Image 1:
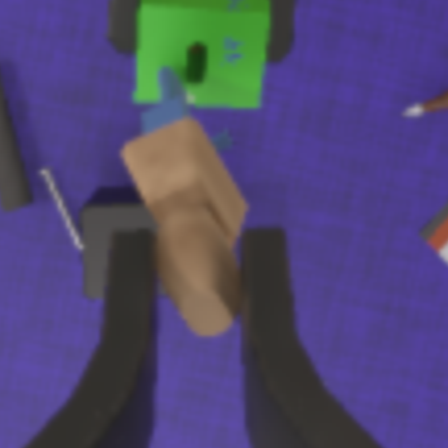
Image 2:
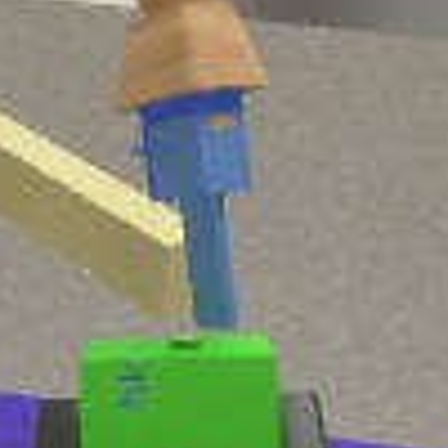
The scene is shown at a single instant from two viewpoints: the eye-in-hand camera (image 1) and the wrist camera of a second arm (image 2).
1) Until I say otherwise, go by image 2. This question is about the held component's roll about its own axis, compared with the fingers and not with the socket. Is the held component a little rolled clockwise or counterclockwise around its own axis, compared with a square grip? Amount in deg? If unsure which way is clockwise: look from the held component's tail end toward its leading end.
25° counterclockwise
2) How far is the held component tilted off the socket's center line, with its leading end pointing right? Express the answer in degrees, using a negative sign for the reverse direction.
6
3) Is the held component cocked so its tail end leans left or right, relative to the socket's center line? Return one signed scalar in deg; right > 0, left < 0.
-6
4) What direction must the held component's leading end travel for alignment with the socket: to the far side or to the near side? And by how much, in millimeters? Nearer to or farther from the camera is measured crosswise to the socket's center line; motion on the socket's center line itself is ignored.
3.0 mm to the near side
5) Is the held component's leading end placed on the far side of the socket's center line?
yes
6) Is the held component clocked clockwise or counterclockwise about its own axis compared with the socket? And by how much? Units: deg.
29° counterclockwise
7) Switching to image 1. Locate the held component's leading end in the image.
(171, 83)
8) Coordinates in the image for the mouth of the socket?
(196, 64)
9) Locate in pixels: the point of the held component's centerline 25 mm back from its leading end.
(186, 179)
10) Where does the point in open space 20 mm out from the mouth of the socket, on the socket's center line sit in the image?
(196, 135)
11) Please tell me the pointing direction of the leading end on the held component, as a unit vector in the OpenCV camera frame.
[-0.17, -0.52, 0.84]
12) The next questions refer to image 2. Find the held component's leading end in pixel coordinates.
(216, 327)
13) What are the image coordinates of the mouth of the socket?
(184, 345)
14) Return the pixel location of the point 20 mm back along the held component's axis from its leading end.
(194, 149)
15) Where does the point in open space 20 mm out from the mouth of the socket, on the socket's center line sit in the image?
(180, 161)
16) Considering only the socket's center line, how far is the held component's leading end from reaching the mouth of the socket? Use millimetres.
1.5 mm
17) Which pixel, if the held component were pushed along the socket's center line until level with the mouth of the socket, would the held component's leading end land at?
(217, 340)
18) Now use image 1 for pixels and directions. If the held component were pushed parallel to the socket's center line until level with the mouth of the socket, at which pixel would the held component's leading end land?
(172, 78)
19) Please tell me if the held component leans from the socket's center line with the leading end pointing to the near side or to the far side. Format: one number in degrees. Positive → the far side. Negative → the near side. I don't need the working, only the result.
0
